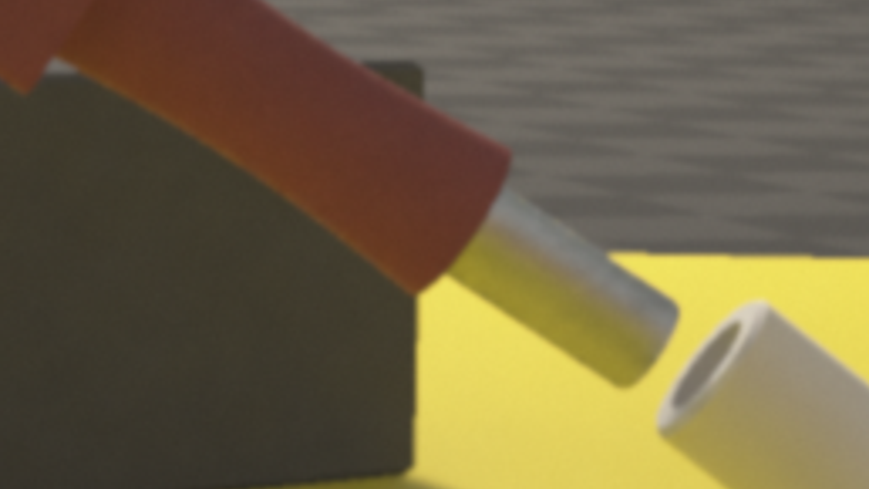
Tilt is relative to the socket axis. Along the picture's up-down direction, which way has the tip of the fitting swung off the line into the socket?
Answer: Upward
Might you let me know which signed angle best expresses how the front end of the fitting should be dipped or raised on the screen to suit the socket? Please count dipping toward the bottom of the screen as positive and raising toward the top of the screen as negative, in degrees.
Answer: +4.6°
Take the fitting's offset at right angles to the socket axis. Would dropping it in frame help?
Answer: No
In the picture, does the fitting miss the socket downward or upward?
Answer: It misses downward in the picture.
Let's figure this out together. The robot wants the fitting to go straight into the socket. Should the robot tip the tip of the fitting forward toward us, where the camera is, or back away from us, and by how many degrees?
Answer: Forward toward us, 4.1 degrees.
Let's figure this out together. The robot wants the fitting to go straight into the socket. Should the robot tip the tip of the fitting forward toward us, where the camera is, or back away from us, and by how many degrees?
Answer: Forward toward us, 4.1 degrees.
